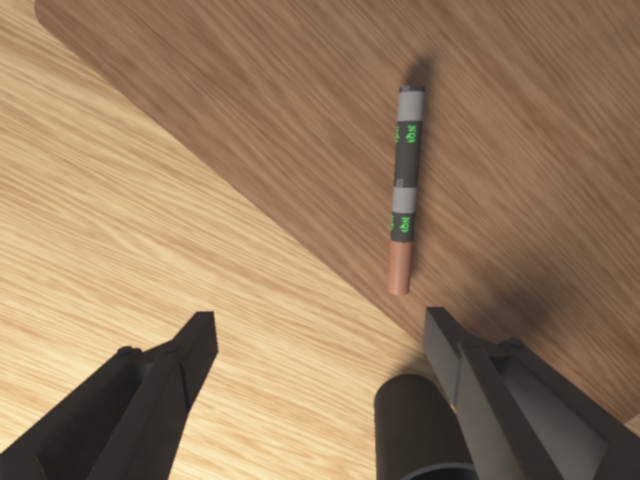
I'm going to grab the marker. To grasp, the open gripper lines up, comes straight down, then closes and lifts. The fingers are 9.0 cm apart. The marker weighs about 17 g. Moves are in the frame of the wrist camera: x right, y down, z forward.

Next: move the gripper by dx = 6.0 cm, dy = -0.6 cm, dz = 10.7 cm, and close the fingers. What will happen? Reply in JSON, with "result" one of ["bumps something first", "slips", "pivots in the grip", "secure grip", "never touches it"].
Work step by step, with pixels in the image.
Open fingertips: [340, 285] and [460, 283]
Their height above the table: 0.7 cm
Way in: clear.
The fingers overlap it by 0.9 cm from their tips.
Width at the pads: 1.6 cm
Once gripped, the pads press on it head-on.
Weight: about 17 g
Center of mass: [404, 198], 6.4 cm horizontally from the middle of where it's gripped
The pads can hold that.
Answer: {"result": "secure grip"}
